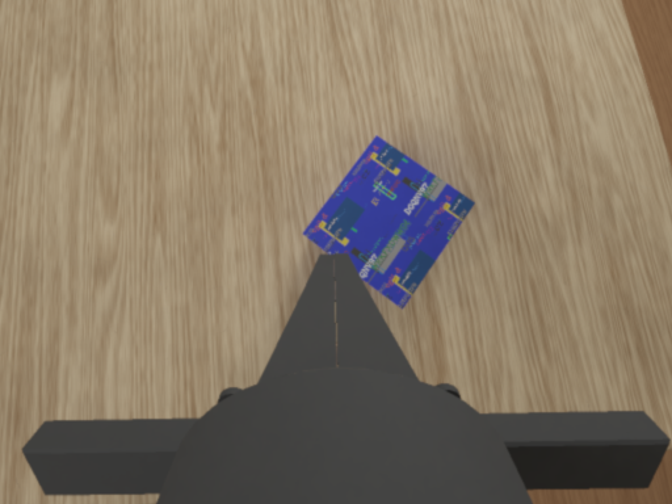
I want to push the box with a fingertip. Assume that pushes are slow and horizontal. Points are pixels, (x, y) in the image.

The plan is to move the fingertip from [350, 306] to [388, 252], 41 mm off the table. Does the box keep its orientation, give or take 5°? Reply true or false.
false
